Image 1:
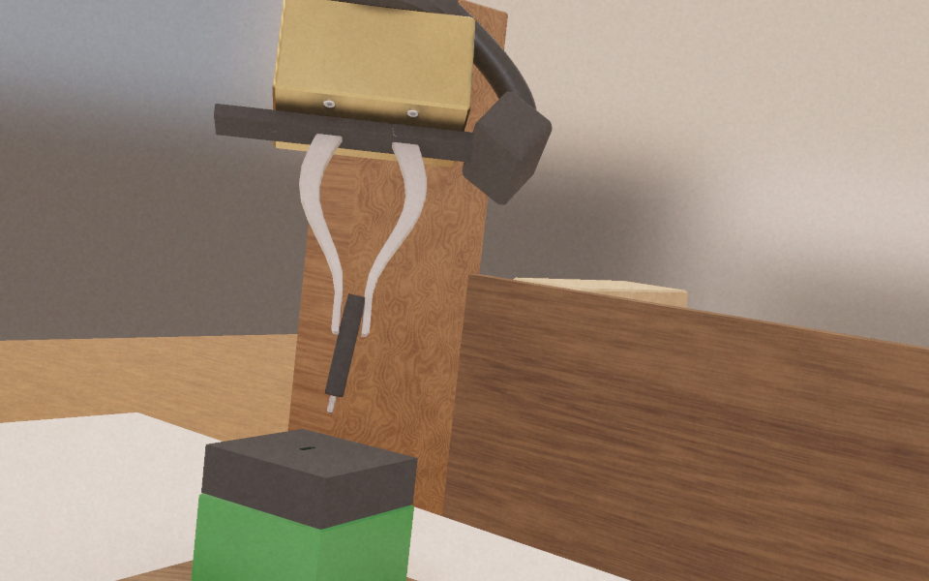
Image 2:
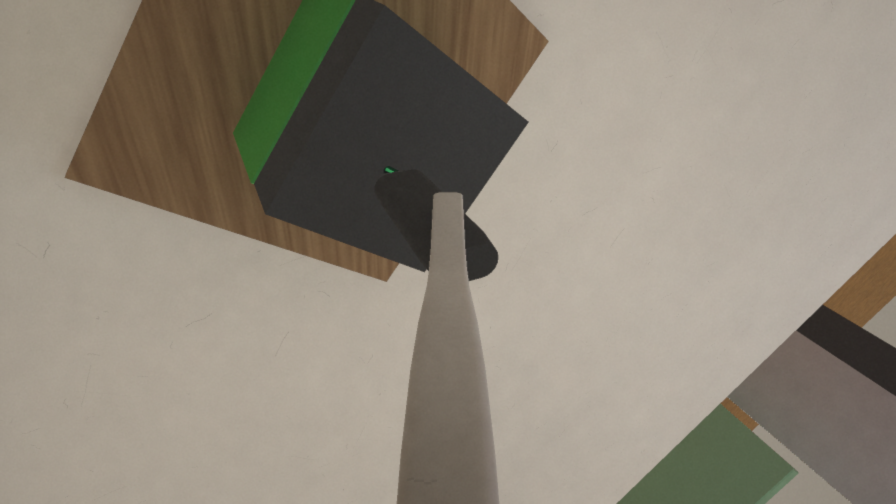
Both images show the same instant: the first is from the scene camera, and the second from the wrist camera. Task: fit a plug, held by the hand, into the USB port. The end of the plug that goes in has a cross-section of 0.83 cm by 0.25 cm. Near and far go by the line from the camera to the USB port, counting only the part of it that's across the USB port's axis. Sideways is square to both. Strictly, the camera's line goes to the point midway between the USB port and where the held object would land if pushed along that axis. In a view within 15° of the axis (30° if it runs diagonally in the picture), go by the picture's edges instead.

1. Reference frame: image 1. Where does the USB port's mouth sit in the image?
(307, 448)
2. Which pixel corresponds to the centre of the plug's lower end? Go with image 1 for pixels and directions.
(329, 412)
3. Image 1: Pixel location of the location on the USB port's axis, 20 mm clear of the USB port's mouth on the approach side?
(312, 397)
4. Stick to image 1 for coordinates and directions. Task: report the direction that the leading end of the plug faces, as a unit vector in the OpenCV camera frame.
[-0.22, 0.97, -0.03]
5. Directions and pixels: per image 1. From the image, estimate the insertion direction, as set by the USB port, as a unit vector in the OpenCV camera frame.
[-0.11, 0.99, 0.08]
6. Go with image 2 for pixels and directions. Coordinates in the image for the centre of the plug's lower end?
(392, 176)
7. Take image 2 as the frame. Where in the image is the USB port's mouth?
(396, 174)
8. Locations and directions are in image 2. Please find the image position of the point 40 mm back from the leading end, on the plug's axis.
(452, 246)
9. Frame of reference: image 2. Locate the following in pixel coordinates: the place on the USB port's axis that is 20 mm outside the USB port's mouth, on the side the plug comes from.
(425, 207)
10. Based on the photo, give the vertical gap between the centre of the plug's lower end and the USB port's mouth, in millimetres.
13.9 mm
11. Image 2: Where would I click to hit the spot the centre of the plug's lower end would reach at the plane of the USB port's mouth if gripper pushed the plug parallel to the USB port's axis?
(373, 155)
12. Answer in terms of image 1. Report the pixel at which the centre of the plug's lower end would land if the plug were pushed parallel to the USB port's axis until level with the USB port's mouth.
(326, 446)
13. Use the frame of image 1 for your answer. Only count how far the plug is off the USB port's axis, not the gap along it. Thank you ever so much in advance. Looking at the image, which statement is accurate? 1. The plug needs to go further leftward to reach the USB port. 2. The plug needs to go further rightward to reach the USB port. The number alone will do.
1
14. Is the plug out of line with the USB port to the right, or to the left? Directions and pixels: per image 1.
right
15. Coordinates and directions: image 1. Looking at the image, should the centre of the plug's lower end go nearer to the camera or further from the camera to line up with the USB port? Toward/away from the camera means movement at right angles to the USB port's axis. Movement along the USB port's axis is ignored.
nearer
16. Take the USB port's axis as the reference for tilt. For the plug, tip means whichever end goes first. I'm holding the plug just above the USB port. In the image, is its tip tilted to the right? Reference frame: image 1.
No
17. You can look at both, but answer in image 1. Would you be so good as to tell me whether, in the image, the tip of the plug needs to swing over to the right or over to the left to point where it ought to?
It needs to swing 7° over to the right.
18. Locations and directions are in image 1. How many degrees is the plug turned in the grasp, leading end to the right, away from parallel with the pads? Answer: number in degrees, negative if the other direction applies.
-7
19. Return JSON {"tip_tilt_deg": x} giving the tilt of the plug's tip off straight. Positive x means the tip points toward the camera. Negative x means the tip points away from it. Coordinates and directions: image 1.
{"tip_tilt_deg": 5}
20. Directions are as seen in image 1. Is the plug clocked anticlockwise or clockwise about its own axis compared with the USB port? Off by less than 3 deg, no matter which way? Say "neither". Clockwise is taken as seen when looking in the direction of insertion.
anticlockwise
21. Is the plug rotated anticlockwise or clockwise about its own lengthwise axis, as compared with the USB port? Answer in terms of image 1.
anticlockwise
